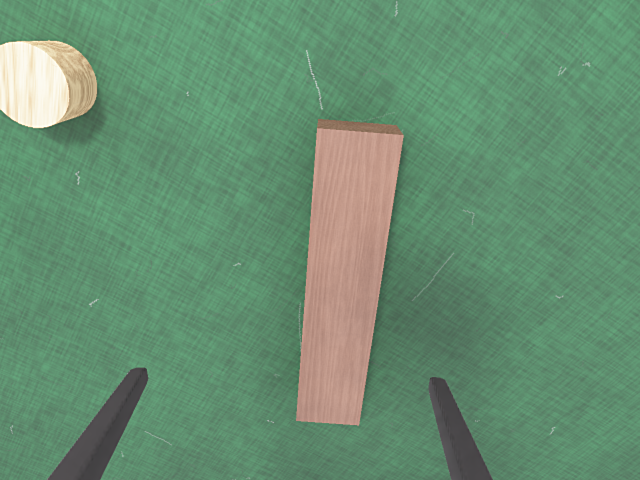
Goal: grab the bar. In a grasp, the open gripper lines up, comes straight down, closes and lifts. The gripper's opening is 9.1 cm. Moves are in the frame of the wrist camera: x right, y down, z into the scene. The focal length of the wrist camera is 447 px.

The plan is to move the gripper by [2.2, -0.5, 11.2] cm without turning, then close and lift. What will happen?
The fingers miss it, and close on air.

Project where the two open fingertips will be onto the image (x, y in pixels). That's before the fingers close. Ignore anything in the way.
[260, 306] and [418, 311]

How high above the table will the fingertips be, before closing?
3.2 cm

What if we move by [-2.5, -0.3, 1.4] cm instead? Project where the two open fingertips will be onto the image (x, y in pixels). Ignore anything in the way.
[93, 353] and [349, 362]

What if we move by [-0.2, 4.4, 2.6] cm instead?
[168, 469] and [406, 477]
